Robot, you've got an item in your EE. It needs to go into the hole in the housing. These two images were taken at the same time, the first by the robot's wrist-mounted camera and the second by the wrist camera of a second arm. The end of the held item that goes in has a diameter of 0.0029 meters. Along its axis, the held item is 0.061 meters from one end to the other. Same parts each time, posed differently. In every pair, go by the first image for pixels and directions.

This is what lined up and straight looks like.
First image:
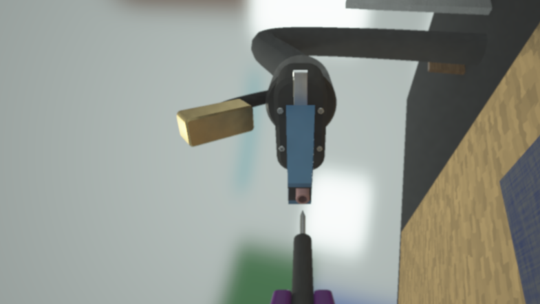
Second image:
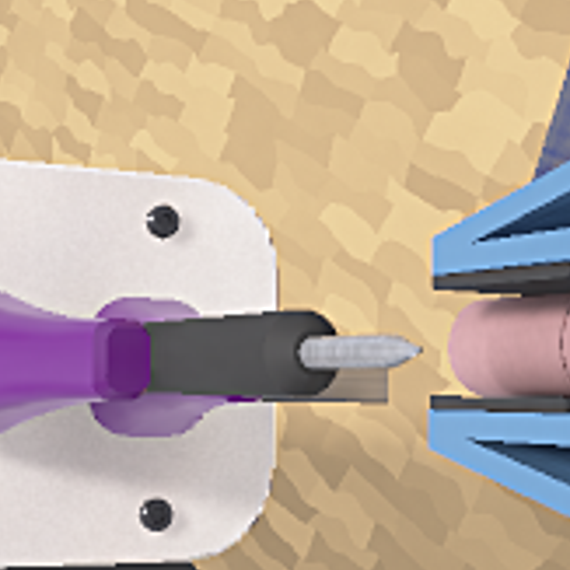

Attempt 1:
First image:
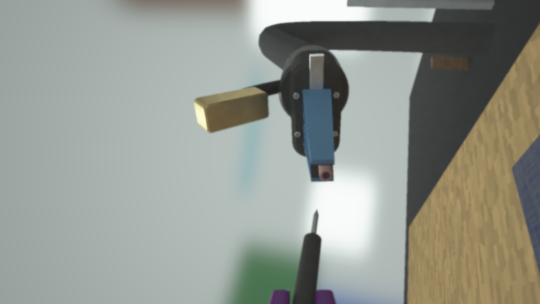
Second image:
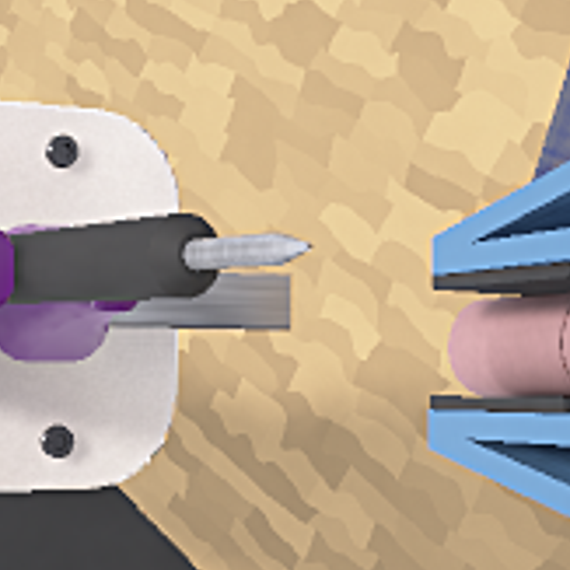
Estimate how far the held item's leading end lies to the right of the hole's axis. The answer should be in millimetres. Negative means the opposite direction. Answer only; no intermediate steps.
-6.5
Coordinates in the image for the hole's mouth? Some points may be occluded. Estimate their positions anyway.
(326,175)
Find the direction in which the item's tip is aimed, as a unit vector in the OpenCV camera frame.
[0.14, -0.51, 0.85]

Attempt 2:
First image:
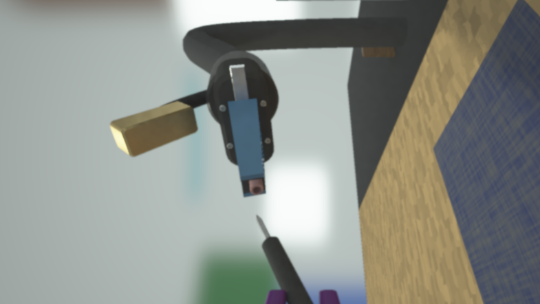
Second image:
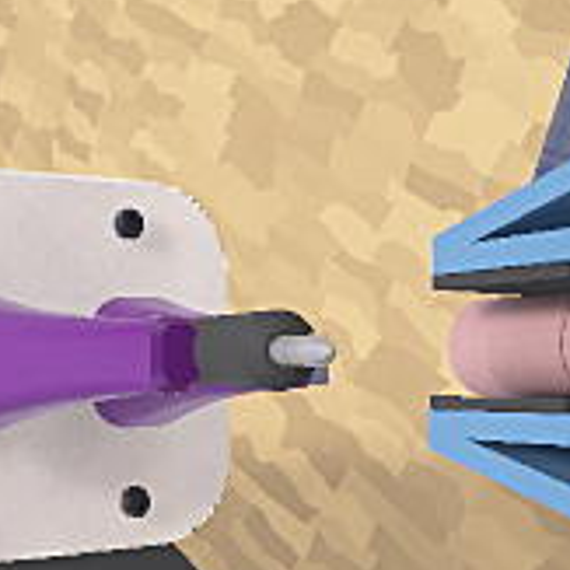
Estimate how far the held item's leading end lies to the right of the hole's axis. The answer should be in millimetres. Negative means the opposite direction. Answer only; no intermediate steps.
-1.8
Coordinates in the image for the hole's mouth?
(256,190)
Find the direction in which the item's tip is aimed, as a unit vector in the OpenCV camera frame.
[-0.44, -0.47, 0.77]

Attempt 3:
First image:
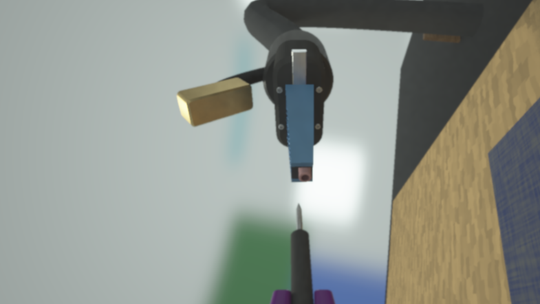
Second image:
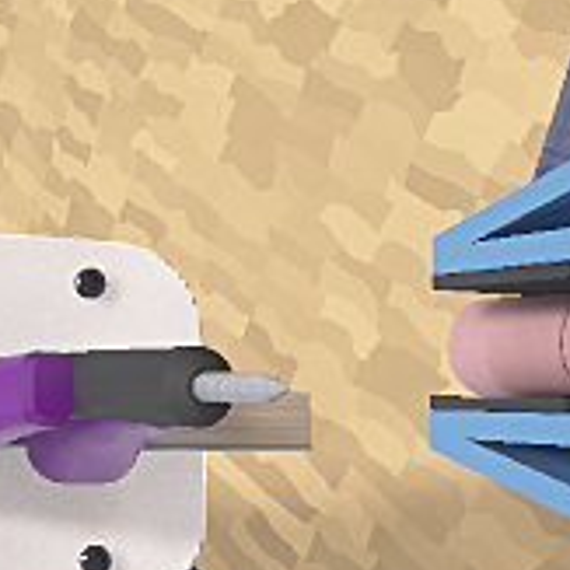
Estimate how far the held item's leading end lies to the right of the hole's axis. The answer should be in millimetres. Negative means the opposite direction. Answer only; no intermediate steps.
-4.1
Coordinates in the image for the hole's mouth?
(305,177)
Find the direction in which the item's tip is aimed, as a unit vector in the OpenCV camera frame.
[-0.04, -0.58, 0.81]
